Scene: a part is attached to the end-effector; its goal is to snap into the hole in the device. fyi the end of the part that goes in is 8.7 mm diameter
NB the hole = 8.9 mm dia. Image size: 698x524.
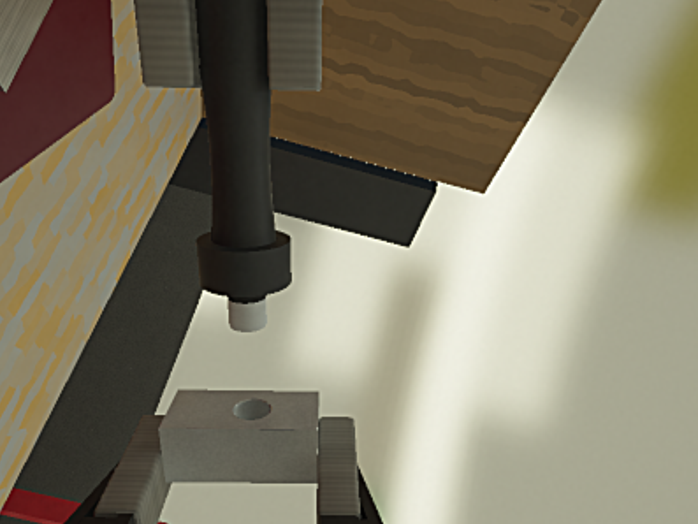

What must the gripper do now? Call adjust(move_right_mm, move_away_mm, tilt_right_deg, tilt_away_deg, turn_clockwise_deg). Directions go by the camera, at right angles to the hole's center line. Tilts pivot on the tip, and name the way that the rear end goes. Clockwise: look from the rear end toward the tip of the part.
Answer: adjust(0.1, 0.0, 0, 0, 0)
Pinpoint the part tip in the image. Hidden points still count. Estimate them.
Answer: [248, 324]
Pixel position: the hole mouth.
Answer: [252, 408]
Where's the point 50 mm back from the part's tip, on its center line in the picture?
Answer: [237, 89]
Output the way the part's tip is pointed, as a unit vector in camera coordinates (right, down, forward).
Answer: [-0.02, 0.92, 0.39]
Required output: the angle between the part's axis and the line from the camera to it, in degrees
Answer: 66 degrees
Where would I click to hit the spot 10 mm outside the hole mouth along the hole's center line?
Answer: [250, 373]
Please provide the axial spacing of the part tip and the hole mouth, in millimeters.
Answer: 23.1 mm
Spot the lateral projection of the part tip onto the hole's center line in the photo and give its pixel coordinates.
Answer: [248, 324]
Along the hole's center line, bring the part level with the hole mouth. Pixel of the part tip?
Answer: [252, 409]
